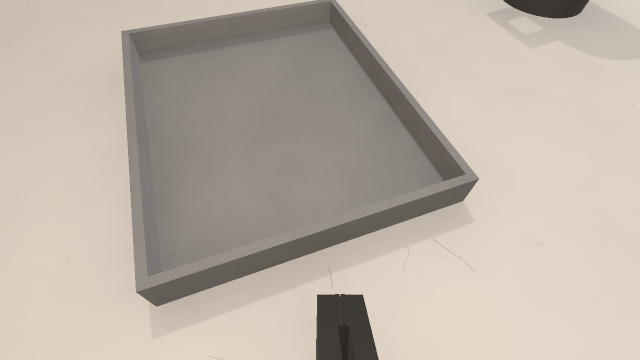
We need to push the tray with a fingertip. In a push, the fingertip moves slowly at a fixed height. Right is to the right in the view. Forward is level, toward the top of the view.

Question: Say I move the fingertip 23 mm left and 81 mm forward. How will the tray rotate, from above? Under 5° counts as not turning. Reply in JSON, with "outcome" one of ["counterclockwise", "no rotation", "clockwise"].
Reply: {"outcome": "no rotation"}

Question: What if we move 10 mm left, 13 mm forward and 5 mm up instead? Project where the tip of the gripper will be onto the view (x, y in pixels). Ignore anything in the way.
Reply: [311, 277]

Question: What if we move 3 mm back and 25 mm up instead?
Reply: [346, 308]
